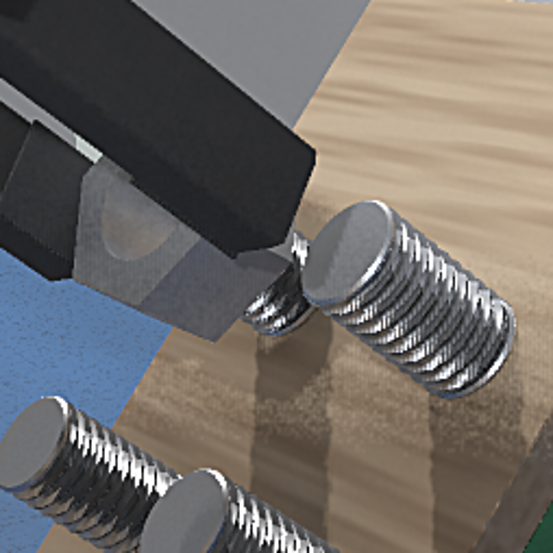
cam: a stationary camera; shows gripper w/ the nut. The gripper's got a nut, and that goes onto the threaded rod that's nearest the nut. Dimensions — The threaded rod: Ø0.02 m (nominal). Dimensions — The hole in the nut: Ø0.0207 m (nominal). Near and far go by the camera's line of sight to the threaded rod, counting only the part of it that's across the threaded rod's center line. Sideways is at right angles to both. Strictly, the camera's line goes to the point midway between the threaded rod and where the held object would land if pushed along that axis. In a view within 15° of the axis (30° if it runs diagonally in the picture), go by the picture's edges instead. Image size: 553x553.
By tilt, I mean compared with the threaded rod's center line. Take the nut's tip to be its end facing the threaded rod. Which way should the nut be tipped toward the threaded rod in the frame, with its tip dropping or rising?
dropping
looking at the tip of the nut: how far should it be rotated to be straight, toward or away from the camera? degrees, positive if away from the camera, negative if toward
-8°
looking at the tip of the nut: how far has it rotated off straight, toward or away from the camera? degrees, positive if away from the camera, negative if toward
+8°
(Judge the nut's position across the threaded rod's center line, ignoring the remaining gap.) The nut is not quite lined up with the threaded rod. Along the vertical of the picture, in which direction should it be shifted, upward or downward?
Upward
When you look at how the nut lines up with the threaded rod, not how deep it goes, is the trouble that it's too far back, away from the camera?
Yes
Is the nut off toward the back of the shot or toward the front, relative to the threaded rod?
Toward the back
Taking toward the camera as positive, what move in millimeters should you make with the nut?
12.6 mm
